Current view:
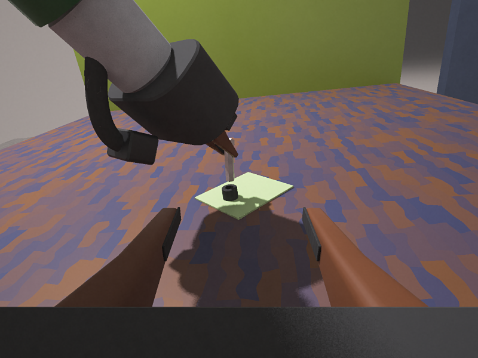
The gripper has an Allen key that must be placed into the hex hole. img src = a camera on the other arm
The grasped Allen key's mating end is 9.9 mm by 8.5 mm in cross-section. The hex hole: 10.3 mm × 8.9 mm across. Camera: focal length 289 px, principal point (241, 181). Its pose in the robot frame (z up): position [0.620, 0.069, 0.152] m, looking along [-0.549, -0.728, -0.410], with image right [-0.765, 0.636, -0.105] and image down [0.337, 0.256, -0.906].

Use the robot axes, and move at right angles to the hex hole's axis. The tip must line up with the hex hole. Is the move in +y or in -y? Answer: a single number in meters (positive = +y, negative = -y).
-0.0035

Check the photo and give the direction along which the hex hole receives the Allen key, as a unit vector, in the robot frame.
[0.00, 0.00, -1.00]

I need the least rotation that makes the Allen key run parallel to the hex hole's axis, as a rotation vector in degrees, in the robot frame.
[0, 5, 0]

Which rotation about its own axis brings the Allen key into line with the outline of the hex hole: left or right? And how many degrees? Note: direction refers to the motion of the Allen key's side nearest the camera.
Unclear from this view: somewhere between 29° left and 22° right. I'd look again from closer, or from another side.

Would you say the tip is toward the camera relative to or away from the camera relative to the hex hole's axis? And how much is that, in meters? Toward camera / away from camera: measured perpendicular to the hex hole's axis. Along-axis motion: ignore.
Hard to tell from this view: probably between 0.0060 m toward and 0.0060 m away. A closer look or another angle would help.

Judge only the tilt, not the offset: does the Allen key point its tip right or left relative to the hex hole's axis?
Left
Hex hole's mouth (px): (229, 187)
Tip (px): (230, 180)
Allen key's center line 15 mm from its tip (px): (229, 167)
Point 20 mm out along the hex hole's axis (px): (227, 170)
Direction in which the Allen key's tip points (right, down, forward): [0.04, 0.93, 0.37]
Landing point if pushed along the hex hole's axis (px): (231, 188)
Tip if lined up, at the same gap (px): (228, 179)
